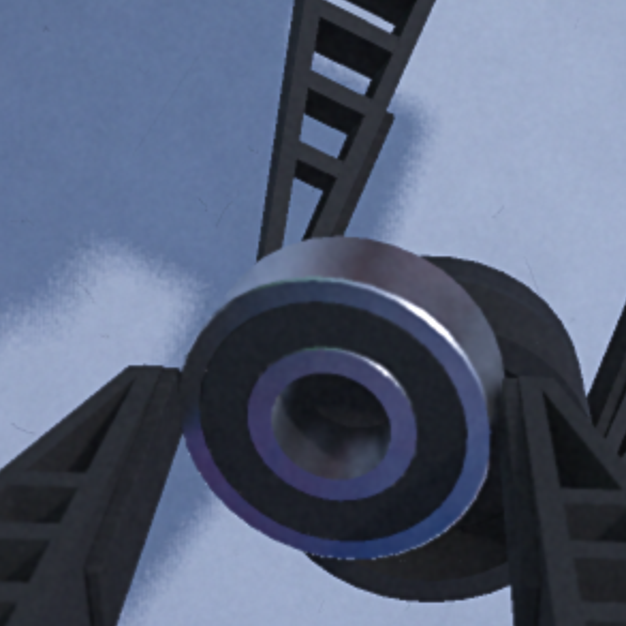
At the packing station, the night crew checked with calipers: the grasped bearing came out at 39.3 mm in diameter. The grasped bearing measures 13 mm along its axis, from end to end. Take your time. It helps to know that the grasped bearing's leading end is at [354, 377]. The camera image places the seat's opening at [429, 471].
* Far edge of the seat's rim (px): [421, 580]
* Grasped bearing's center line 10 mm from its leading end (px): [336, 415]
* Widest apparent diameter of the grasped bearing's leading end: 301 px
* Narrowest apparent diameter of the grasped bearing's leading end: 258 px
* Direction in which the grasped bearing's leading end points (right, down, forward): [0.19, -0.45, 0.87]
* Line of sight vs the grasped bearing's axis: 31°
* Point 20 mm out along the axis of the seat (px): [428, 557]
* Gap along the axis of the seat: 8 mm
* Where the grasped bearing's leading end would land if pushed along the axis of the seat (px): [357, 348]
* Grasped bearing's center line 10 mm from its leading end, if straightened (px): [349, 417]
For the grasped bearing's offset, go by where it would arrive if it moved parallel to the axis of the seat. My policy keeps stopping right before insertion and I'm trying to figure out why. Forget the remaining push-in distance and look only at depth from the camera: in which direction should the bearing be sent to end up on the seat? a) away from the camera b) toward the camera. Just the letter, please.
a
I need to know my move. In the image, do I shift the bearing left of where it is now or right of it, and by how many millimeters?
Right of it, 11 mm
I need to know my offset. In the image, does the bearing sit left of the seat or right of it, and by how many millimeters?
Left of it, 11 mm
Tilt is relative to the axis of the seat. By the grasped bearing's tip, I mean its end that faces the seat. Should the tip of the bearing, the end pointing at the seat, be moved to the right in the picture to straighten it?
No
